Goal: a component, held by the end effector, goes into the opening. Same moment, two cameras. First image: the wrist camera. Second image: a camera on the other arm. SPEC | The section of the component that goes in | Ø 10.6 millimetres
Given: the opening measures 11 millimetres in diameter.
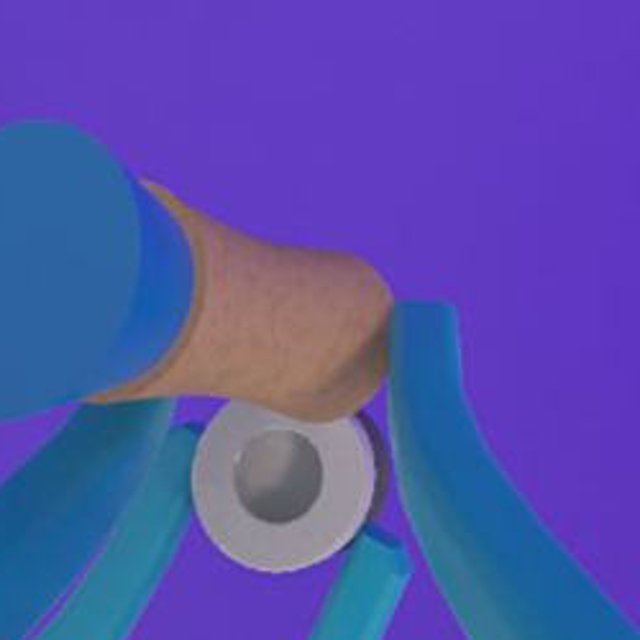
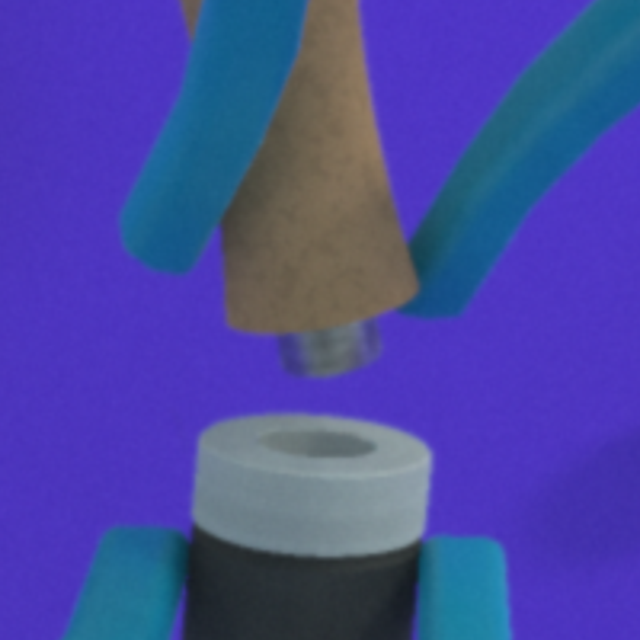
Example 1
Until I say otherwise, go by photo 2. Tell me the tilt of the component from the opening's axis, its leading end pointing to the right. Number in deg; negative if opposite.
14.6
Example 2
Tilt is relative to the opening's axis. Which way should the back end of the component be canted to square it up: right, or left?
It should be canted right.
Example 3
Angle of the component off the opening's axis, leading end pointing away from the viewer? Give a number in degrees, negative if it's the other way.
5.8
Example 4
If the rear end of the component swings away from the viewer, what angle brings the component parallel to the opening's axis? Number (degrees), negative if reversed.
5.8
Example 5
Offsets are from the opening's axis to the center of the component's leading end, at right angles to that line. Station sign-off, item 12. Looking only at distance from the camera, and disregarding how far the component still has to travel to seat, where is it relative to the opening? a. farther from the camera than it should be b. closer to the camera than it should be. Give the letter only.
a
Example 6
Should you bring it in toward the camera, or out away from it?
In toward the camera
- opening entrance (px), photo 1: [278, 475]
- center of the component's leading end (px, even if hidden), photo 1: [343, 339]
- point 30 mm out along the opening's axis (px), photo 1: [216, 479]
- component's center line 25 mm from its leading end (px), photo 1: [243, 317]
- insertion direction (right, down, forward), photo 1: [0.11, 0.33, 0.94]
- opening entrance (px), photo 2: [316, 441]
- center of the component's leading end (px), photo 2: [332, 361]
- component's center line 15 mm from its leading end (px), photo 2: [308, 222]
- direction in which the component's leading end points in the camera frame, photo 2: [0.14, 0.97, 0.18]
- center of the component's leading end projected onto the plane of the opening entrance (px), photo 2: [328, 400]
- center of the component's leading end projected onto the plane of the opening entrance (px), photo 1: [348, 342]
